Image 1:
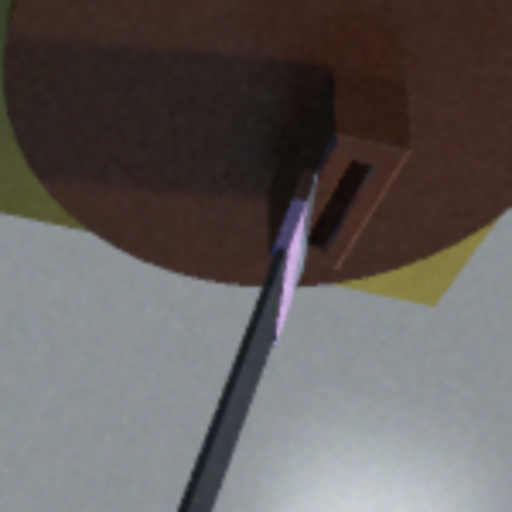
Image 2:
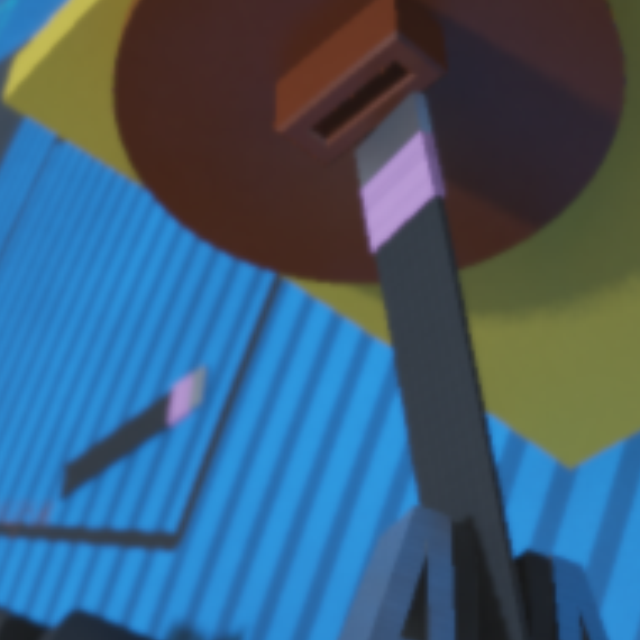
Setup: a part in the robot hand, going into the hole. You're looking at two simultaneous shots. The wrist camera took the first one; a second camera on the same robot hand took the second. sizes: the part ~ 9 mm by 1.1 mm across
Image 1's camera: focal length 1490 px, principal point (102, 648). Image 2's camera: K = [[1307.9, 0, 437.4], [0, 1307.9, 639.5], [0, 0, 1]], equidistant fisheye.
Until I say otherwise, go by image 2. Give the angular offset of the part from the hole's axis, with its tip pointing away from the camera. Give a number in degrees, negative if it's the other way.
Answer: -17.8
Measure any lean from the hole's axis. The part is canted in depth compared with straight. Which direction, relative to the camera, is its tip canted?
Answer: Toward the camera
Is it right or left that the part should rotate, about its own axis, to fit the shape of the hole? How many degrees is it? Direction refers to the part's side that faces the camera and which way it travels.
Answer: 15.6° right
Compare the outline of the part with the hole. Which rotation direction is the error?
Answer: Counterclockwise
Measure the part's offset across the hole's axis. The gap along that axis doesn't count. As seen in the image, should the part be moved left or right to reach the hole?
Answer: Left
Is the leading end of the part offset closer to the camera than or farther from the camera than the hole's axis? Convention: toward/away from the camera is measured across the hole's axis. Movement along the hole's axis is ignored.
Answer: farther
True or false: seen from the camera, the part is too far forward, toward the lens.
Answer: False
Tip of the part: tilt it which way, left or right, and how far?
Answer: 6.3° to the right
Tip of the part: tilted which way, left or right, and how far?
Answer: 6.3° to the left
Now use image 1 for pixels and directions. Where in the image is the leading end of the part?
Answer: (303, 219)
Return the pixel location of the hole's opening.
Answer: (336, 209)
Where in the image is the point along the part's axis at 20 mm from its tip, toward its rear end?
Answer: (242, 385)
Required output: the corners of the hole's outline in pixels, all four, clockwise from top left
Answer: (351, 163), (372, 168), (323, 251), (302, 247)
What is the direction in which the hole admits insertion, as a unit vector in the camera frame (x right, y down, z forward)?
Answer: [0.04, -0.90, 0.44]
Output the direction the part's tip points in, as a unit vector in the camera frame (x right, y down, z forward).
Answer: [0.30, -0.75, 0.59]
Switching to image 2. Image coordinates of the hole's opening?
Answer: (360, 103)
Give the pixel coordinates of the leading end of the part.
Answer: (388, 123)
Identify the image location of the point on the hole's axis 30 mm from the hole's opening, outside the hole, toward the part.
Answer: (370, 372)
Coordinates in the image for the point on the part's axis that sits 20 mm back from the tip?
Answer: (428, 336)
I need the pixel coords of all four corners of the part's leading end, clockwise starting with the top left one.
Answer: (412, 91), (424, 94), (365, 153), (354, 151)
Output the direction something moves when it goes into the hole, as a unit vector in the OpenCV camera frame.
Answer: [-0.06, -0.86, 0.50]
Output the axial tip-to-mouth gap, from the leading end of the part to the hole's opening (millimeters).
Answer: 1.1
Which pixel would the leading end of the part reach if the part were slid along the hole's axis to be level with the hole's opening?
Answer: (388, 115)
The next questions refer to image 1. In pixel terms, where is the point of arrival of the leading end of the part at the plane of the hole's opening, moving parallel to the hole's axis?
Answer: (303, 208)
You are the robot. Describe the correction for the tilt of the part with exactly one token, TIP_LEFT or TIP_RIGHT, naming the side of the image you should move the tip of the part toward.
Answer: TIP_LEFT
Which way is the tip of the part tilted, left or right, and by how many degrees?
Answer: Right, 12.9 degrees
